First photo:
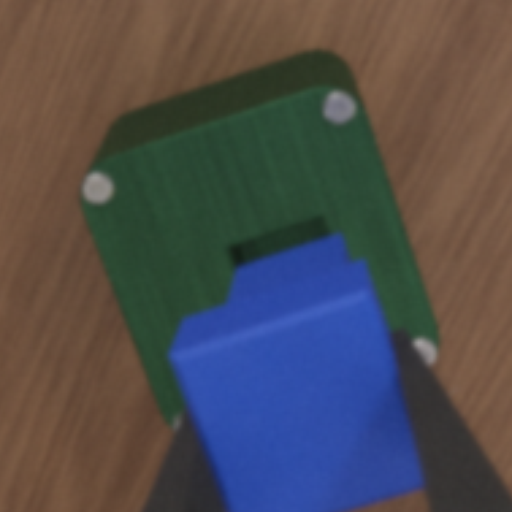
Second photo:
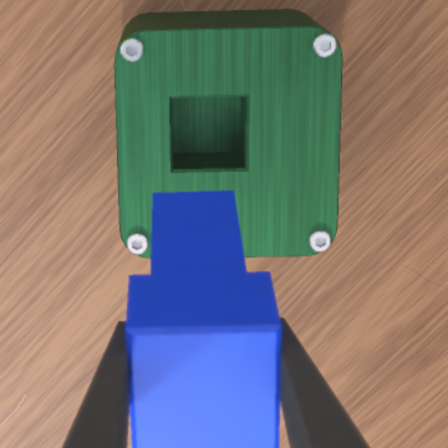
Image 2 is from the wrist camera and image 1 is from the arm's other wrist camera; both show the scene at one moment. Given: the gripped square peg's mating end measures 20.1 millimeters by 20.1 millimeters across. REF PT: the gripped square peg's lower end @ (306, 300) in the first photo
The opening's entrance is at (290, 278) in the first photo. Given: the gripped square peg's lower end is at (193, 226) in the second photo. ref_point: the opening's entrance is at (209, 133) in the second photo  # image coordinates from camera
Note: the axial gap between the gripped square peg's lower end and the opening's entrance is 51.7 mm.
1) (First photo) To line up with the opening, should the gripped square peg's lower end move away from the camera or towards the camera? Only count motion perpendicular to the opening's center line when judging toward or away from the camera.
away
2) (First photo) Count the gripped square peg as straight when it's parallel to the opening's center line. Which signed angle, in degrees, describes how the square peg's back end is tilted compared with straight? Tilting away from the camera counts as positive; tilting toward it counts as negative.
-7.2°
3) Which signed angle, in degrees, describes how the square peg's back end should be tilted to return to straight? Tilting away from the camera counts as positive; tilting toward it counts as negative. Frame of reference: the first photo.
+7.2°
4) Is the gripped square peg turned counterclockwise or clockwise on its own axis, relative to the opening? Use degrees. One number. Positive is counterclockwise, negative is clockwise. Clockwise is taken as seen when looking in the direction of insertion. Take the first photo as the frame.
0.8
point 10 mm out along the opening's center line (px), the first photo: (291, 293)
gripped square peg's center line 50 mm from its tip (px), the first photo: (304, 375)
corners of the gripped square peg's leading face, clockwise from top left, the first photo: (242, 269), (338, 237), (371, 331), (276, 362)
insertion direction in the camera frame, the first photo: [0.04, -0.25, 0.97]
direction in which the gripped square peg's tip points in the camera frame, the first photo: [0.08, -0.13, 0.99]
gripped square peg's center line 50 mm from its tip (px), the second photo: (200, 331)
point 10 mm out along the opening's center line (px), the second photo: (210, 141)
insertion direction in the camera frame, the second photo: [0.04, -0.27, 0.96]
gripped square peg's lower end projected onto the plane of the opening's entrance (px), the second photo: (189, 173)
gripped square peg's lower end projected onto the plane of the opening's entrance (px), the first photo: (299, 220)
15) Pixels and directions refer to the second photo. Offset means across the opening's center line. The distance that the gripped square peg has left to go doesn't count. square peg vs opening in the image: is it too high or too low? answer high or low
low
